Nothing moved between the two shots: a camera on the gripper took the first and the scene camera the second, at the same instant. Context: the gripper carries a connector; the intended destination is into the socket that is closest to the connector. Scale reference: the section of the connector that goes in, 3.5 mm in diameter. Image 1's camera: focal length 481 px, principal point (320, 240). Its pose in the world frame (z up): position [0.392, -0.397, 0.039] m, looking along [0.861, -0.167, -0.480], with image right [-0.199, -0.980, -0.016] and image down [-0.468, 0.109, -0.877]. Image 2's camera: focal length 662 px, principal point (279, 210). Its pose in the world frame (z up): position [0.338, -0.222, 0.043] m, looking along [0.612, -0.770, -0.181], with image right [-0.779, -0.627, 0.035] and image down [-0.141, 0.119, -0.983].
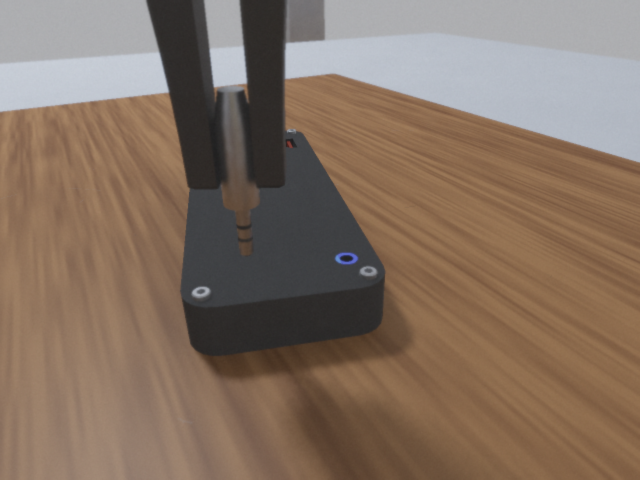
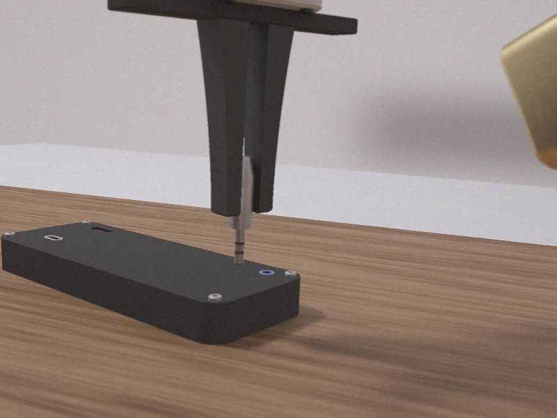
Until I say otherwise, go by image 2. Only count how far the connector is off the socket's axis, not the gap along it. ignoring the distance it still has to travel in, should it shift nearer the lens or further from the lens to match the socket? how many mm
further from the lens, 27.4 mm

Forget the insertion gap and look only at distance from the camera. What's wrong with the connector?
Too close to the camera.

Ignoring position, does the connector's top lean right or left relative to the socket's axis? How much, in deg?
right, 1.1°

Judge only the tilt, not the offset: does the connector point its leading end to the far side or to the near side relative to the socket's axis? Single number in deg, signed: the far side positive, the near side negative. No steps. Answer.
+0.8

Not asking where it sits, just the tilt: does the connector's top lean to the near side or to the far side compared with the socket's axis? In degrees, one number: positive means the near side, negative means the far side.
+0.8
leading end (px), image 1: (247, 253)
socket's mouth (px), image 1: (346, 258)
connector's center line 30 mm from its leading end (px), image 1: (235, 135)
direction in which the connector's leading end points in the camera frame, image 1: [0.01, 0.87, 0.50]
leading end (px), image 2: (238, 264)
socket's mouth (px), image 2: (266, 272)
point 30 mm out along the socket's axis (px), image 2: (269, 201)
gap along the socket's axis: 10.7 mm
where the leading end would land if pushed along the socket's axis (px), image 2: (238, 291)
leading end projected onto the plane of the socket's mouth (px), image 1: (250, 289)
